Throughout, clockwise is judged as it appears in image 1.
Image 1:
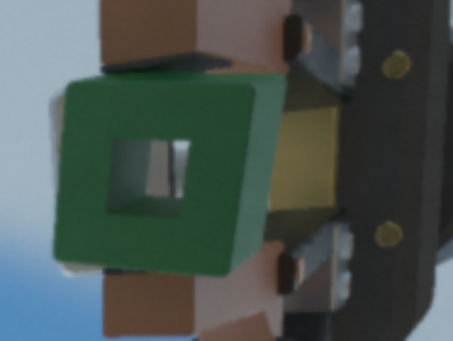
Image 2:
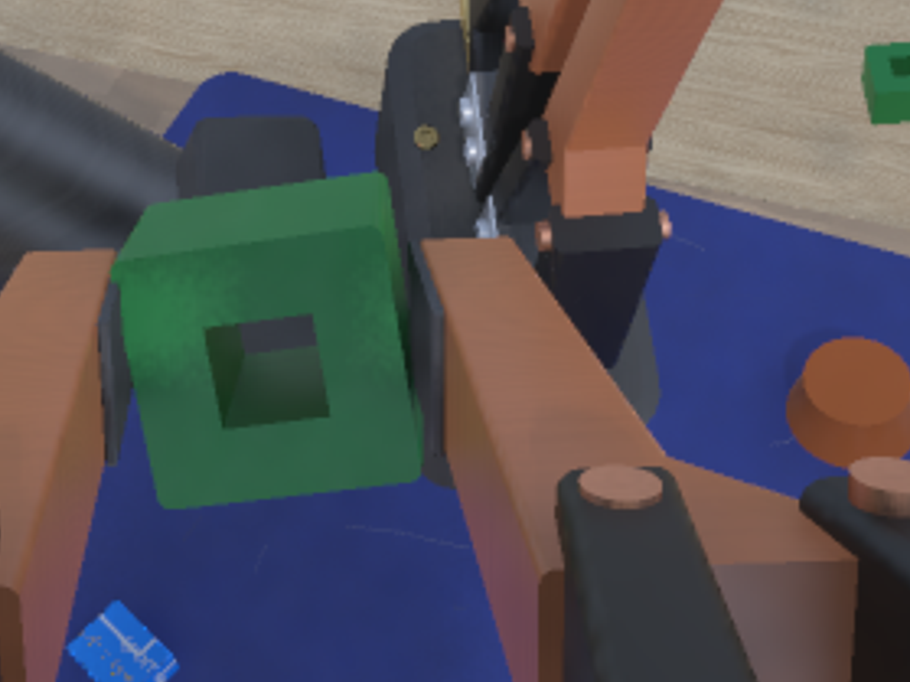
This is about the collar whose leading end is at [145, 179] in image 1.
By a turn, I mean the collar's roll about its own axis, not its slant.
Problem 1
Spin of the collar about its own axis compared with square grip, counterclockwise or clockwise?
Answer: clockwise
